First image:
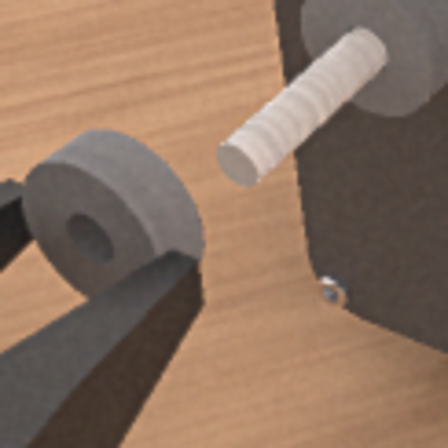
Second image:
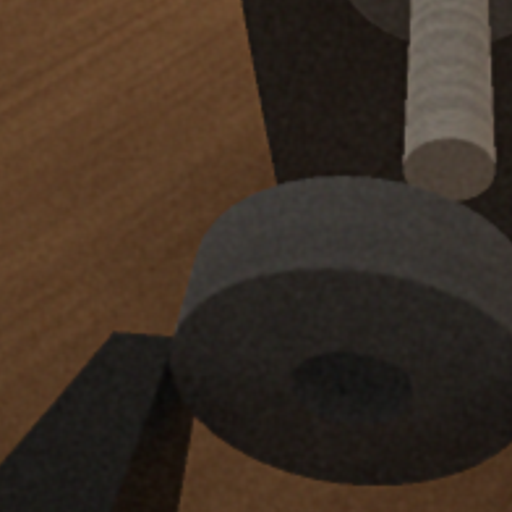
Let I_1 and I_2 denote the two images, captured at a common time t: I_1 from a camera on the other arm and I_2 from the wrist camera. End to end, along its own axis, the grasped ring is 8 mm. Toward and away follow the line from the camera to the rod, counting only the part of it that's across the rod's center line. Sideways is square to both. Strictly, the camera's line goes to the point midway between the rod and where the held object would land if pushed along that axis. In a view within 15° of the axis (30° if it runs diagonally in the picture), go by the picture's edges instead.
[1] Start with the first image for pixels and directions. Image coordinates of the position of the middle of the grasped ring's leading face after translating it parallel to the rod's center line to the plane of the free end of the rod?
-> [201, 147]
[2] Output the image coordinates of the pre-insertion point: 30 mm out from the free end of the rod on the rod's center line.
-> [82, 304]
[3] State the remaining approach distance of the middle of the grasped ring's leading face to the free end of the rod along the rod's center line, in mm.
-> 13.1 mm
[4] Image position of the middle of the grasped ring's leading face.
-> [136, 203]
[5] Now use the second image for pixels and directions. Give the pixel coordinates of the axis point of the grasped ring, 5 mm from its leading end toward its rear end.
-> [356, 350]
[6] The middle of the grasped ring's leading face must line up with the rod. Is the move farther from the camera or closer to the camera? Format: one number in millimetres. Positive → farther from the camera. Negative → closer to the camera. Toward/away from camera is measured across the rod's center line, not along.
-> 0.3
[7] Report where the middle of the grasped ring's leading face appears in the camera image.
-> [362, 295]
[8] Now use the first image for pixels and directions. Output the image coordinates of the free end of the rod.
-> [237, 165]
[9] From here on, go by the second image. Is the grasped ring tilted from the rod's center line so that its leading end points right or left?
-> Right
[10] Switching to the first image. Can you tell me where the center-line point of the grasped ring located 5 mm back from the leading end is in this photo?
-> [109, 224]
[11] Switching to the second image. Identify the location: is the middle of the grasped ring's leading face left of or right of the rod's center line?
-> Left
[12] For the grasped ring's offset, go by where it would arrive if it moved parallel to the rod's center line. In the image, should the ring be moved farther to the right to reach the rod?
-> Yes
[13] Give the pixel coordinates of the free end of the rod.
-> [449, 170]
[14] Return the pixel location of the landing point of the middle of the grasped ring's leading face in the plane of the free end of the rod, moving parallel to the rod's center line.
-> [372, 164]
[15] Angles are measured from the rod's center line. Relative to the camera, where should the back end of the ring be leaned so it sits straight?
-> Away from the camera
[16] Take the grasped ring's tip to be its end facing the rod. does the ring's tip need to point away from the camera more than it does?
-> no
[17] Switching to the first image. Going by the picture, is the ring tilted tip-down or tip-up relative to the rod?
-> tip-down
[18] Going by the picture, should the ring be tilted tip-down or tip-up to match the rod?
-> tip-up
